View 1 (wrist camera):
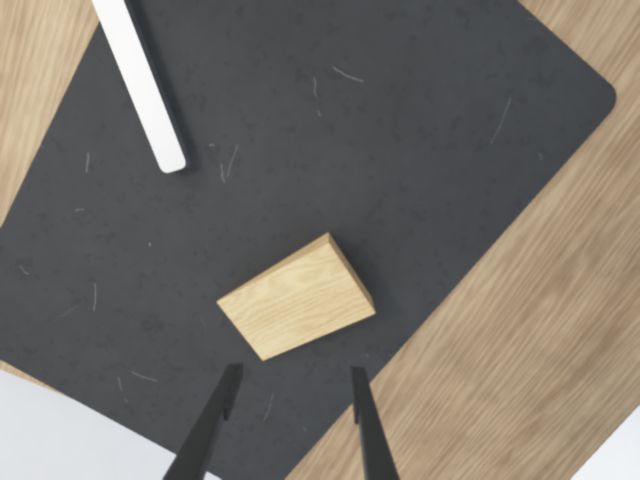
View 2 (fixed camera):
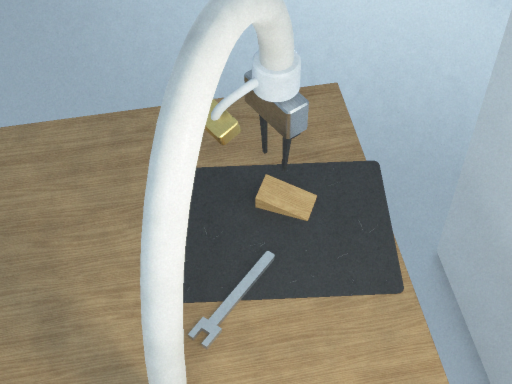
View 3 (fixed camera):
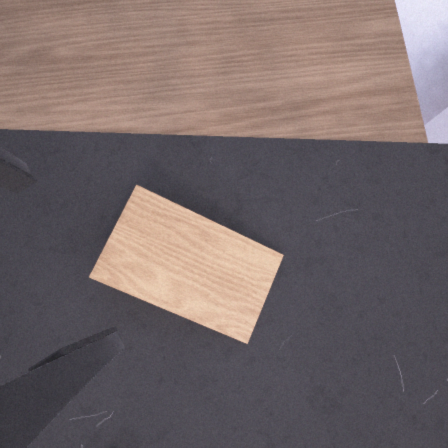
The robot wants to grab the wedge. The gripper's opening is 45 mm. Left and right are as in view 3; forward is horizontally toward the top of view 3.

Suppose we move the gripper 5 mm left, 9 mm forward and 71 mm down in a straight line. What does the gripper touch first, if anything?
Nothing
